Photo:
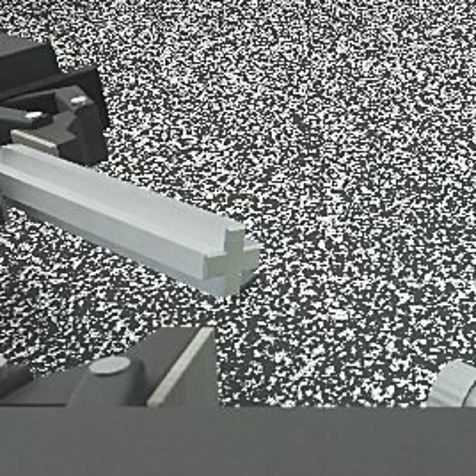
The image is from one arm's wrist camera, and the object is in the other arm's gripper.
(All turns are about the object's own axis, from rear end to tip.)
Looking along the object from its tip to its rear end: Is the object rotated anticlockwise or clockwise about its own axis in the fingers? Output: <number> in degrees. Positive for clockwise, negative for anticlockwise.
19.0
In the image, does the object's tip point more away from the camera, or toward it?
Toward
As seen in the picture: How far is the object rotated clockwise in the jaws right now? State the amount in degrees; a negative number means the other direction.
19.0
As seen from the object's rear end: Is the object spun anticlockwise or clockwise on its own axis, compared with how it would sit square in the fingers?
Anticlockwise
